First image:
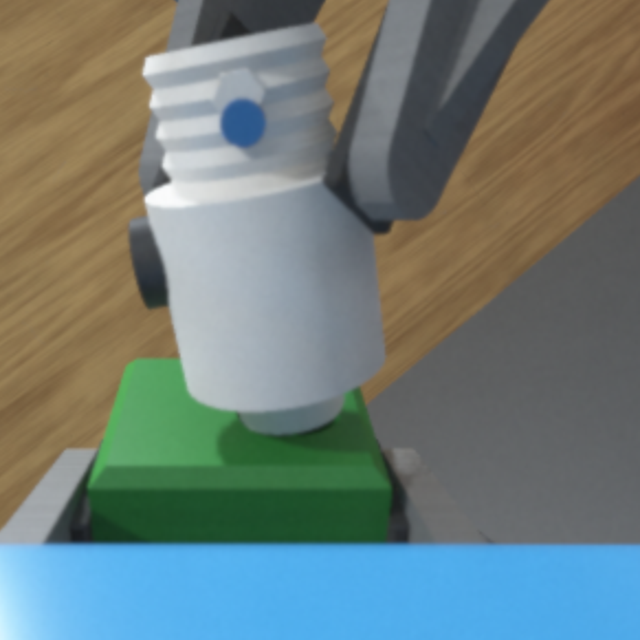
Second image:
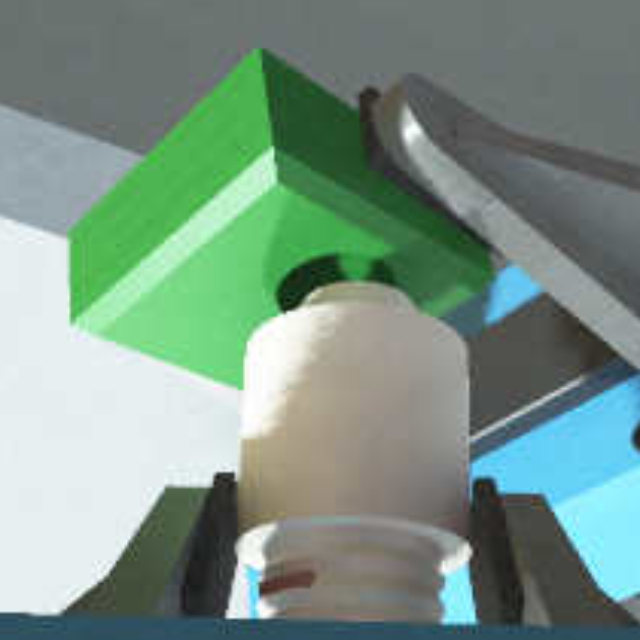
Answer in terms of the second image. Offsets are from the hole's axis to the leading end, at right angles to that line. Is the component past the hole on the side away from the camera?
Yes
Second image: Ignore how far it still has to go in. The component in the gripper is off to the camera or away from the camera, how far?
Away from the camera, 2 mm.
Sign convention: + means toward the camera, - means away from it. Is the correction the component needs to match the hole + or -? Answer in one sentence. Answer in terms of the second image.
The correction is +.
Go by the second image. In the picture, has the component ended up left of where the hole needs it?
No
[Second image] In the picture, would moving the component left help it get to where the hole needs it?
Yes
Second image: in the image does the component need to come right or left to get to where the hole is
left
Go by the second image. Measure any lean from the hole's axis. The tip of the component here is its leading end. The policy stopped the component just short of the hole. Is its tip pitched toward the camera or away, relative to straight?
Its tip is pitched toward the camera.
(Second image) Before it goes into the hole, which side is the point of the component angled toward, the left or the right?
It's angled toward the right.
